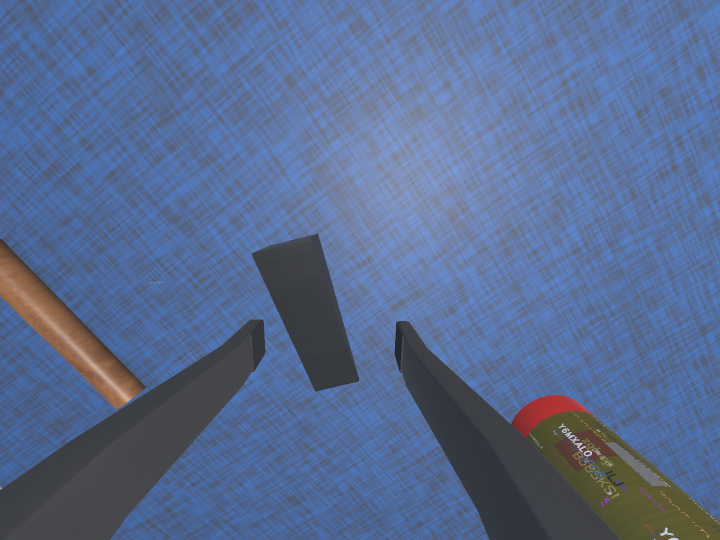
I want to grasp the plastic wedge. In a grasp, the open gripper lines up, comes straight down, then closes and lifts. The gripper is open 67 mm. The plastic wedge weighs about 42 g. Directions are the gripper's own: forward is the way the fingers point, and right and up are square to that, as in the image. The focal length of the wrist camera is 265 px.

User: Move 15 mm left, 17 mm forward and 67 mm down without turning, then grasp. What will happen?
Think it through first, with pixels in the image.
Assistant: Open fingertips: (254, 422) and (361, 422)
Their height above the table: 13 mm
Way in: clear.
Between the pads: nothing. They close 43 mm to the side of it.
Answer: The fingers miss it, and close on air.

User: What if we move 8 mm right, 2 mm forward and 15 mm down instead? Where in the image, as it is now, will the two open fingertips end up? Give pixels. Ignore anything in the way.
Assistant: (282, 361) and (408, 362)

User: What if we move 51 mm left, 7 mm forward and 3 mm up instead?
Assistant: (171, 324) and (299, 326)
